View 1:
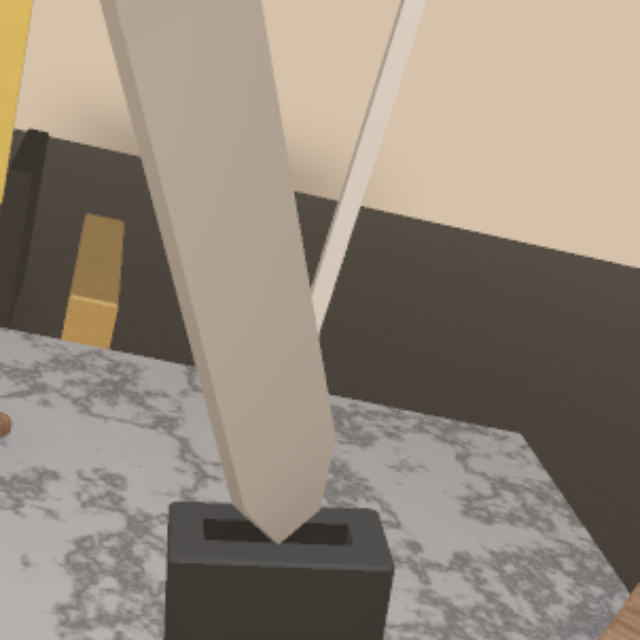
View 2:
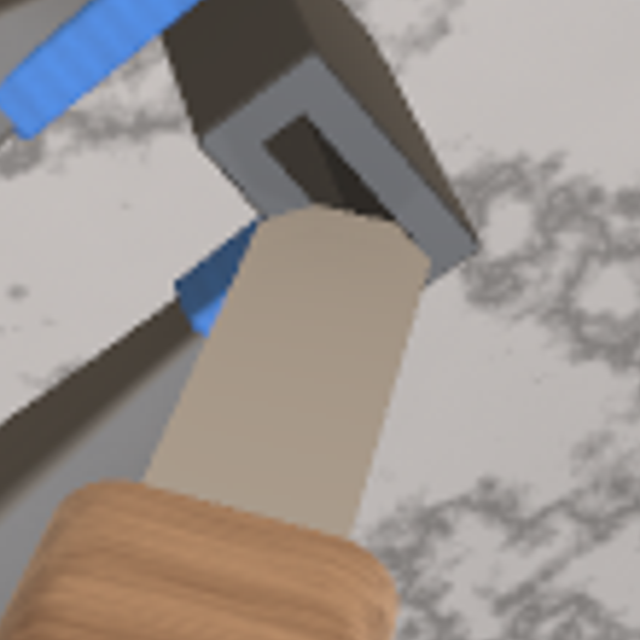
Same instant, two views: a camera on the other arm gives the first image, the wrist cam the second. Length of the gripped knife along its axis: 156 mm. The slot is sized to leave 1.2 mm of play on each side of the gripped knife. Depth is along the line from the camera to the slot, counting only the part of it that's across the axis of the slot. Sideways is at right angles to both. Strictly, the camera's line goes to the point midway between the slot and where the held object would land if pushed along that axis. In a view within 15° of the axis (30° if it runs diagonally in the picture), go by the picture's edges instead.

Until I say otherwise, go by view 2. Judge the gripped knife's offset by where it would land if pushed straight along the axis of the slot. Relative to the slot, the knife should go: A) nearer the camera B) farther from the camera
A

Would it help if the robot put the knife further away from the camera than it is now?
No

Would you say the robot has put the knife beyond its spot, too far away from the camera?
Yes

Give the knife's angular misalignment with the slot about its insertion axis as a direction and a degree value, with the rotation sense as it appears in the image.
anticlockwise 41.2 deg

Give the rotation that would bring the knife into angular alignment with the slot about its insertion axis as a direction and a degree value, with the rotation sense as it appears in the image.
clockwise 41.2 deg

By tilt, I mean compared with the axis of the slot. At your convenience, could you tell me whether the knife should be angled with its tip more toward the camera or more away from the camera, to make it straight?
Toward

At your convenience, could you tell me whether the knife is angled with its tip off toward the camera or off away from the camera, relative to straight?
Away

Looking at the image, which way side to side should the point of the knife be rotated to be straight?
Left
